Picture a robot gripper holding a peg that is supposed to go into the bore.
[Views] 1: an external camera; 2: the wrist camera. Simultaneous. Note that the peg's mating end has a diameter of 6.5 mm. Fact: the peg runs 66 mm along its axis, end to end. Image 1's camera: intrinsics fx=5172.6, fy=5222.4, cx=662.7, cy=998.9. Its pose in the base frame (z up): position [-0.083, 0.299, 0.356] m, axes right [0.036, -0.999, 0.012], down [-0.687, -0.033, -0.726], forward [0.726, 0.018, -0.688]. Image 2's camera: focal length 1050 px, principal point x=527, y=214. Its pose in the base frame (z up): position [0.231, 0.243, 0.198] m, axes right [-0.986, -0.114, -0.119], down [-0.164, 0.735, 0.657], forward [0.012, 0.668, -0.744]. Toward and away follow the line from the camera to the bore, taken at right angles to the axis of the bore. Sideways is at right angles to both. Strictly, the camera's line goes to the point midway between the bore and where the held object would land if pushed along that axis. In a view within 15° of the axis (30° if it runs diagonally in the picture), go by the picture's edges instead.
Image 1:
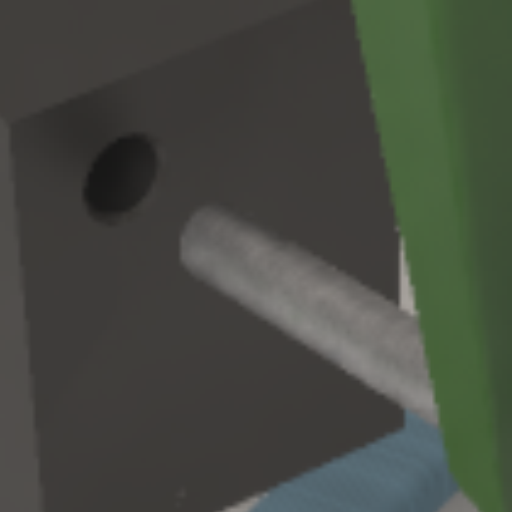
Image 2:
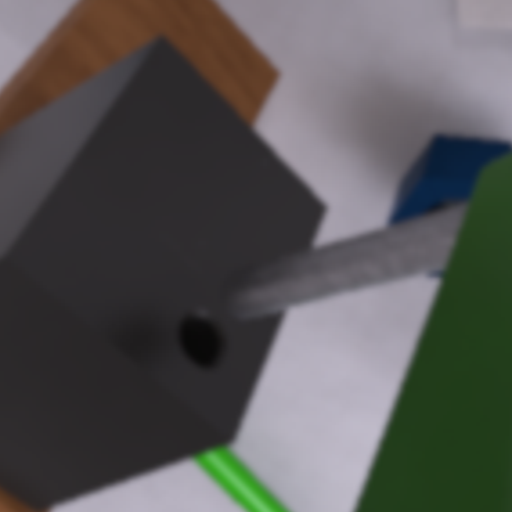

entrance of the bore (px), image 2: x=203, y=338
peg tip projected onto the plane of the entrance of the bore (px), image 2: x=195, y=314

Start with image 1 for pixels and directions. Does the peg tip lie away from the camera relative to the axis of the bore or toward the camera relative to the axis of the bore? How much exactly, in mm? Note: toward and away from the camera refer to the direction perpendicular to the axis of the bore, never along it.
away, 3.4 mm
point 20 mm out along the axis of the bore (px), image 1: x=264, y=294
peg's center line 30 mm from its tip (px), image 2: x=415, y=247
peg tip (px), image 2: x=241, y=293
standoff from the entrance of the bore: 8.7 mm
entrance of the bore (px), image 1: x=126, y=179

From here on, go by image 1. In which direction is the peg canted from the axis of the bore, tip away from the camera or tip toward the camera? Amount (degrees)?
away, 9°

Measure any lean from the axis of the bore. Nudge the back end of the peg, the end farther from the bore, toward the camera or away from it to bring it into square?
Away from it
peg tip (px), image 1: x=213, y=240
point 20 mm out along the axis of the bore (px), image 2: x=314, y=291
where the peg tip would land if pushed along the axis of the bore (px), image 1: x=153, y=191
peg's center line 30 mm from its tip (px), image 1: x=417, y=366
